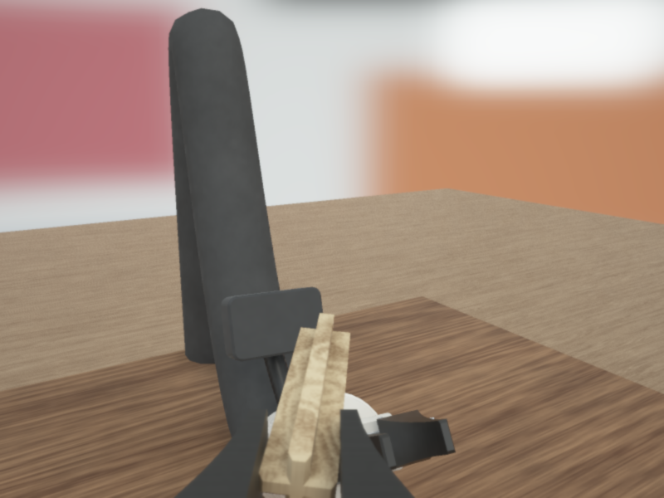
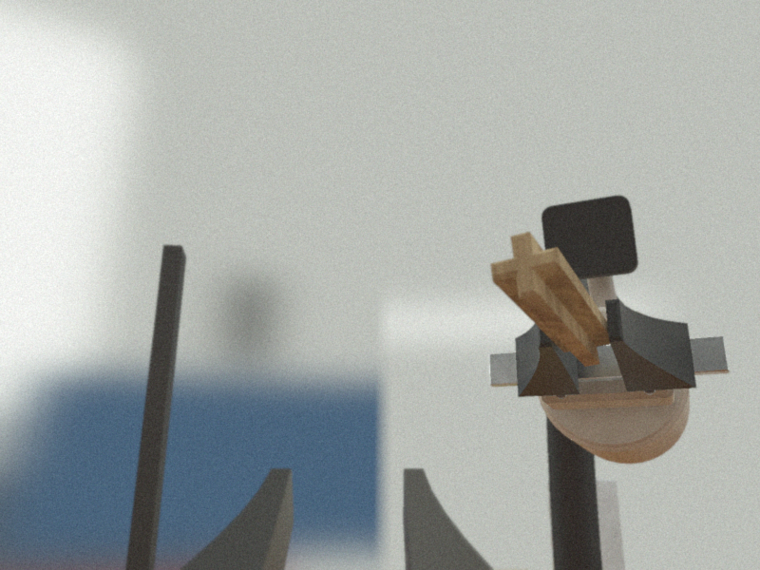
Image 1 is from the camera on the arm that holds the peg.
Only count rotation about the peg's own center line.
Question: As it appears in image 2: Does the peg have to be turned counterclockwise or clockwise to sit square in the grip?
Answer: clockwise
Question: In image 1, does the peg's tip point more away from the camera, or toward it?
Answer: away
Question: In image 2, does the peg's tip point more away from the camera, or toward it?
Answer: toward
